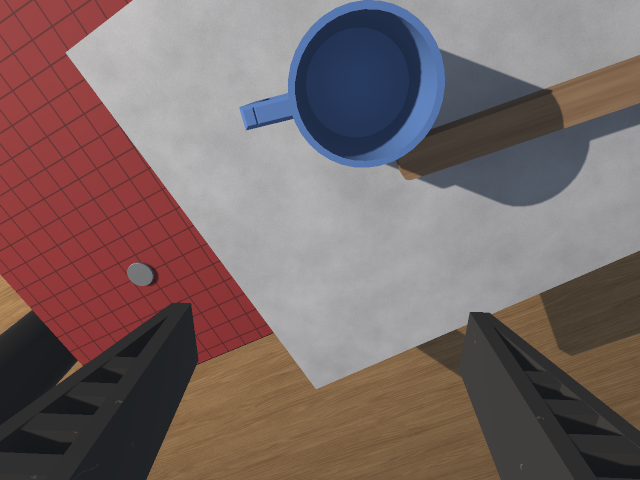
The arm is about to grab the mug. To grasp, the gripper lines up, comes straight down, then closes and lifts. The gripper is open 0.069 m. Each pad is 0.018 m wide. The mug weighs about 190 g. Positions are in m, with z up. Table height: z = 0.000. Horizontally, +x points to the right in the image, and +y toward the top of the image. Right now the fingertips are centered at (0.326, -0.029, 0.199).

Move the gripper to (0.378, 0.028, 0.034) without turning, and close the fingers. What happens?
It's held firmly, and lifts cleanly.

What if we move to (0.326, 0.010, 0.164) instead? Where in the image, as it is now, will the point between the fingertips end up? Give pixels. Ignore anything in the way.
(331, 157)

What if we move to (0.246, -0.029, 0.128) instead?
(143, 230)

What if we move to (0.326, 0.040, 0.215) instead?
(330, 27)

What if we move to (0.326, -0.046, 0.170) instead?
(329, 325)
